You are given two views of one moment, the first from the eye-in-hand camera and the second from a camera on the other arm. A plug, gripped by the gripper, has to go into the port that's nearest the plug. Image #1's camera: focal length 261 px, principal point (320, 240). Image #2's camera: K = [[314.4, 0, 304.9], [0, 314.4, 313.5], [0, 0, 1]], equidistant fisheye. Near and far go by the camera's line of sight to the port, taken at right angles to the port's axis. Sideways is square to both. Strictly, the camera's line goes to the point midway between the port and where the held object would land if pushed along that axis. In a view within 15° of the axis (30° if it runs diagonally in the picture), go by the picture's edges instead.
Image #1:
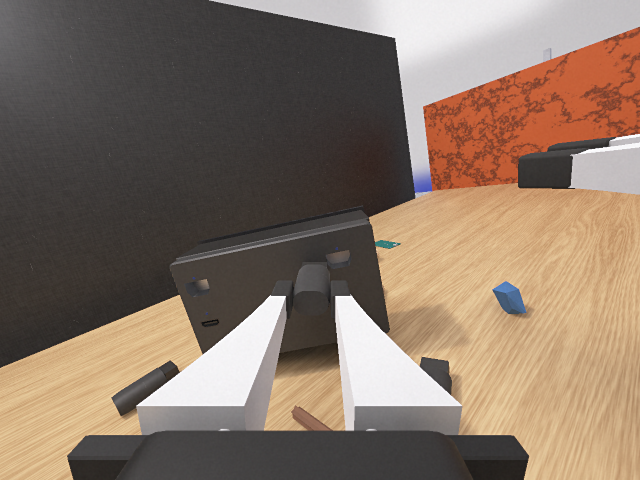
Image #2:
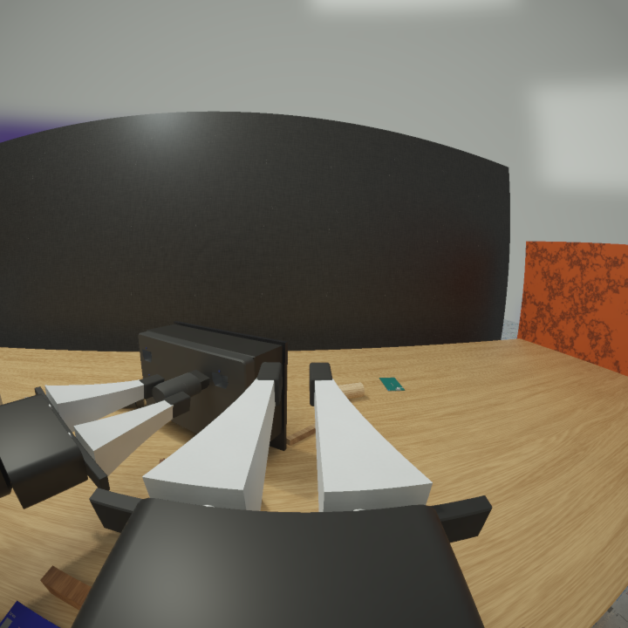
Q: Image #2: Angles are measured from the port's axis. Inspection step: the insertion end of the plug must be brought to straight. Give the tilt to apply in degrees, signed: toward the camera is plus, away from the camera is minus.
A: -2°

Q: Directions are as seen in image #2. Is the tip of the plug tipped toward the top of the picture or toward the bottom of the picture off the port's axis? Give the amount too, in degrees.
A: Up, 1 deg

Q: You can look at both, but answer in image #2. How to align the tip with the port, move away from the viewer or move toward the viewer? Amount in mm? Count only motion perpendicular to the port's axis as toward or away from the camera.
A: Toward, 18.2 mm

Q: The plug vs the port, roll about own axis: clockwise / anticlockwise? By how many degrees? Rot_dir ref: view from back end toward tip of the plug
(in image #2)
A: Clockwise, 12 deg
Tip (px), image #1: (314, 269)
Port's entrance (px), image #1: (339, 259)
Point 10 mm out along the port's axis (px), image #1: (339, 264)
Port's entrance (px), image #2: (219, 380)
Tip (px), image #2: (202, 379)
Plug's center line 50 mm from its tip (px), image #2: (160, 397)
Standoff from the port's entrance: 2.9 mm
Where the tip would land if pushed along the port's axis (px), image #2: (204, 378)
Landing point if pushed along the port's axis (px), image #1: (315, 267)
